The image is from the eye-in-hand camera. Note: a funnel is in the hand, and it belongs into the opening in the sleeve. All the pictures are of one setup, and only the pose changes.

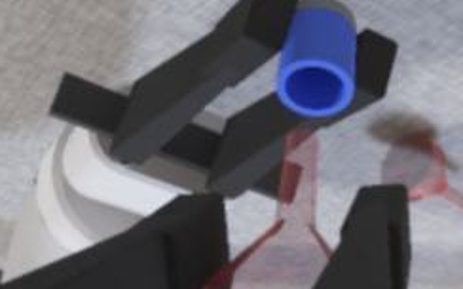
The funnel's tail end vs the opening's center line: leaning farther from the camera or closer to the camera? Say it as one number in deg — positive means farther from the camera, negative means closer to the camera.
0
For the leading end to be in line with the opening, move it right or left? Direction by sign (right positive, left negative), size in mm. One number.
1.6

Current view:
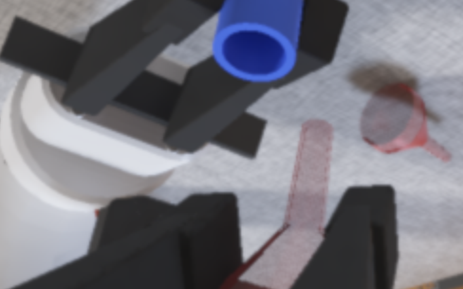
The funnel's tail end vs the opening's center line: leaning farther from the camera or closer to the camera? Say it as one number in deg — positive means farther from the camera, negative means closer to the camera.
6
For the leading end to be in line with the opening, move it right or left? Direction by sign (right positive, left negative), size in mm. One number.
-16.3
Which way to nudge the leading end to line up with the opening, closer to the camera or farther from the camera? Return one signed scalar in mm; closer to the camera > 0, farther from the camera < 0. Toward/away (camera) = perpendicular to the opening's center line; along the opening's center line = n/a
4.0

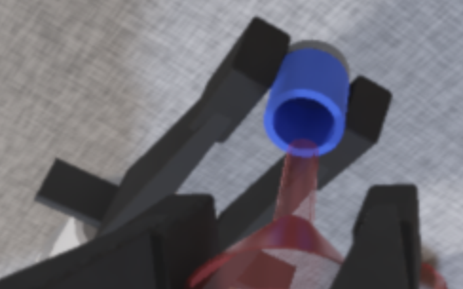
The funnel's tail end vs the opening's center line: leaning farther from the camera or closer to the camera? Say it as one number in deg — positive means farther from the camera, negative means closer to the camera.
5
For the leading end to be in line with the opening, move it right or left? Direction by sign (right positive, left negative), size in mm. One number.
-0.9
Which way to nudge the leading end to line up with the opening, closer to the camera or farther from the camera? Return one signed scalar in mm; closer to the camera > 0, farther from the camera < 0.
4.7

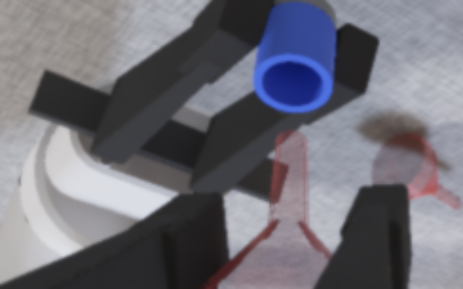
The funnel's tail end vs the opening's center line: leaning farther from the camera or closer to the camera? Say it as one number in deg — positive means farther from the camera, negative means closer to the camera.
-1
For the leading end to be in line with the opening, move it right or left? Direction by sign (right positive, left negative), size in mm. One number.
-1.2
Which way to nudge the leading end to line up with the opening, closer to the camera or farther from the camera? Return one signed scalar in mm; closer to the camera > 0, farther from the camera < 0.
3.9

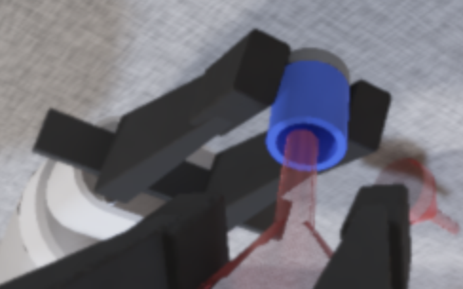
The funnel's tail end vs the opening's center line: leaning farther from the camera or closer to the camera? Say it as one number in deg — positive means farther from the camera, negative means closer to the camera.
0
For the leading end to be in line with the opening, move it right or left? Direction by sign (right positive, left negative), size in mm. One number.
1.1
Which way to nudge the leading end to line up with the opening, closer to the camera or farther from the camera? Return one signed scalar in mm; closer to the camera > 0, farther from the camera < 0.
-4.6

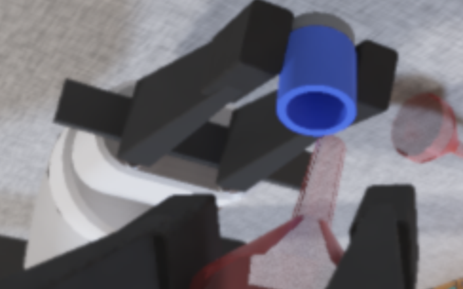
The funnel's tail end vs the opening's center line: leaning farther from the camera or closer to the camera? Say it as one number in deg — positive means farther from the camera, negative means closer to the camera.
-9
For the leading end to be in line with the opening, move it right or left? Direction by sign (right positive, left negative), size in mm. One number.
-3.5
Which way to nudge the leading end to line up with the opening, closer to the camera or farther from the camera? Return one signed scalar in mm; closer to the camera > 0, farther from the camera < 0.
-0.6

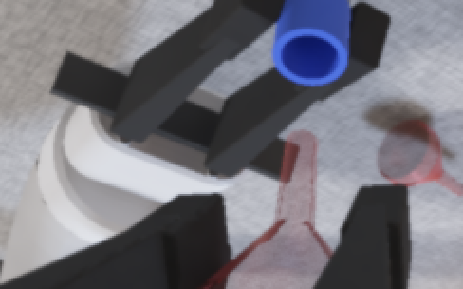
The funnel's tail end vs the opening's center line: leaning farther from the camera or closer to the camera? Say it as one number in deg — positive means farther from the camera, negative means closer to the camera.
0
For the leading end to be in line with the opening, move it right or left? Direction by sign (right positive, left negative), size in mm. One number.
0.0
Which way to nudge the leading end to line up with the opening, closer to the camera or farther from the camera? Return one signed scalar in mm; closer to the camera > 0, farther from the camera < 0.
0.0

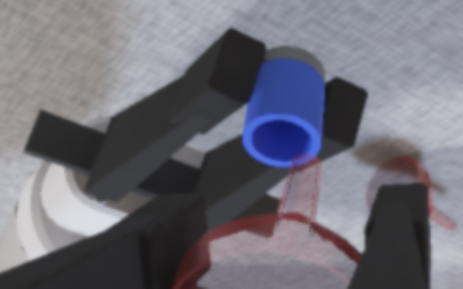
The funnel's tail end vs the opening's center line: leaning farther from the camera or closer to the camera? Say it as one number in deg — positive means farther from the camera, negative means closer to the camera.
-17
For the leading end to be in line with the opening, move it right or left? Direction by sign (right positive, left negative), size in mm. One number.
-6.4
